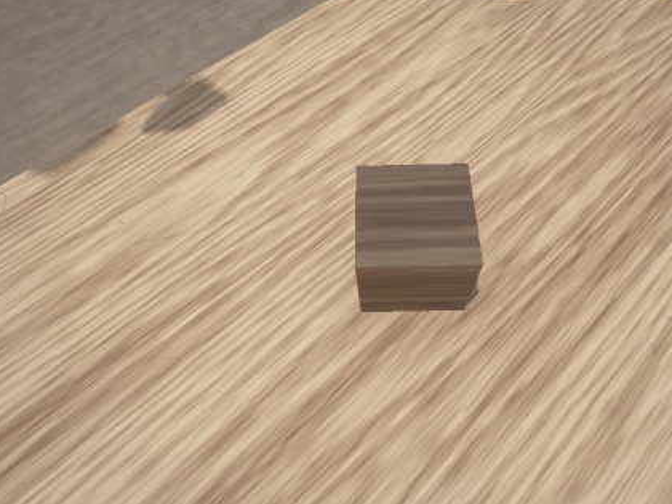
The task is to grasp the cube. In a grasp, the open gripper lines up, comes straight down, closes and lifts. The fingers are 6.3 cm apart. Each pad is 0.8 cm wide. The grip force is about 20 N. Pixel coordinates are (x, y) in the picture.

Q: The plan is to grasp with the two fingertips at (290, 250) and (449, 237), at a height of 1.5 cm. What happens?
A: A finger hits the cube on the way in.
